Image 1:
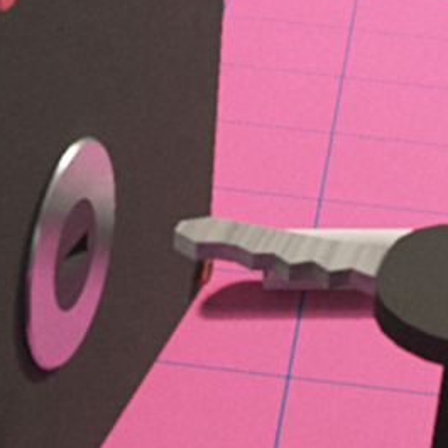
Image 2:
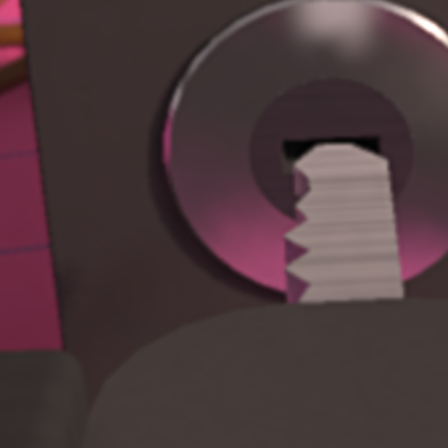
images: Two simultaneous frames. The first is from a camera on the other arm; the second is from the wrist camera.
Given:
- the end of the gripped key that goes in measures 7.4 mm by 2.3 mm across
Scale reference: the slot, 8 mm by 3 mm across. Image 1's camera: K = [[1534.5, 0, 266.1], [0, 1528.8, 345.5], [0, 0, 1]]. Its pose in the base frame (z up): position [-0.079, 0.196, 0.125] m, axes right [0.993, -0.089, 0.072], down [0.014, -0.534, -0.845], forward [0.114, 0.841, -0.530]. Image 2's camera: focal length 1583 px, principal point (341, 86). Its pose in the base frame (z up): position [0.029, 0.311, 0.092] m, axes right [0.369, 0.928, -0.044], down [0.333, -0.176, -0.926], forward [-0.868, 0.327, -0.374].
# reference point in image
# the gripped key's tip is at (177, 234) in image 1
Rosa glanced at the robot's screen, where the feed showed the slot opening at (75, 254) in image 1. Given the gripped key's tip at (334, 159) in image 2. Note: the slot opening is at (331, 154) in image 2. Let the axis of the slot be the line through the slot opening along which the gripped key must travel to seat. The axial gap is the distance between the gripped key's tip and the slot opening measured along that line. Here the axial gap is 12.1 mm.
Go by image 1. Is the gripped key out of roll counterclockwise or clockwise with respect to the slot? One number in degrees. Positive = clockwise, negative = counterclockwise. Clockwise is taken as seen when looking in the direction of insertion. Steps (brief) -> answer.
Across its leading end, its midline runs from (177, 244) to (178, 225)
Matched to the slot, that would run from (177, 244) to (178, 225)
So it's rolled about 0°
So: 0

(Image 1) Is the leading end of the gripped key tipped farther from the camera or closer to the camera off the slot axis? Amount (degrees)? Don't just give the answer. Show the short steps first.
If it were straight, the gripped key would be seen about 75° from end-on
It's seen about 75° from end-on
Its rear end leans 75 - 75 = 0°
So: 0°

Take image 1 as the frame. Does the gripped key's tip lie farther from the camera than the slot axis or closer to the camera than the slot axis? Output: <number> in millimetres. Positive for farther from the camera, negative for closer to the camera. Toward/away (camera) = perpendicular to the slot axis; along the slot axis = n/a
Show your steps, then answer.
Image 1: leading end at (177, 234), slot at (75, 254)
Image 2: leading end at (334, 159), slot at (331, 154)
Let g be the gap along the axis, d the offset away from image 1's camera, and s the offset downward in image 1
s ≈ -4.5 mm
In image 1 it looks 10.7 mm out along the axis: 0.95 g + 0.31 d = 10.7
In image 2 it looks 0.2 mm across the axis (right is positive): 0.87 d - 0.5 s = 0.2
Solving: g = 12.0 mm, d = -2.4 mm
So: -2.4
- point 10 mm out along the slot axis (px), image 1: (158, 271)
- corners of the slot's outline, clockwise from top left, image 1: (87, 228), (87, 250), (62, 282), (62, 259)
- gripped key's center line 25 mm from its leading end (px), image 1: (396, 277)
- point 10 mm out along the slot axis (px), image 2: (334, 209)
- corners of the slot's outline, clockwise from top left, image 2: (281, 140), (380, 135), (381, 168), (283, 173)
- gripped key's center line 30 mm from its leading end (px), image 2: (346, 387)
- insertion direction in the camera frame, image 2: [-0.03, -0.37, 0.93]
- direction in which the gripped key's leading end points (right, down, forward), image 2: [-0.03, -0.38, 0.93]
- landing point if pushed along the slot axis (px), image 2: (331, 96)
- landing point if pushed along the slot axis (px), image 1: (76, 215)
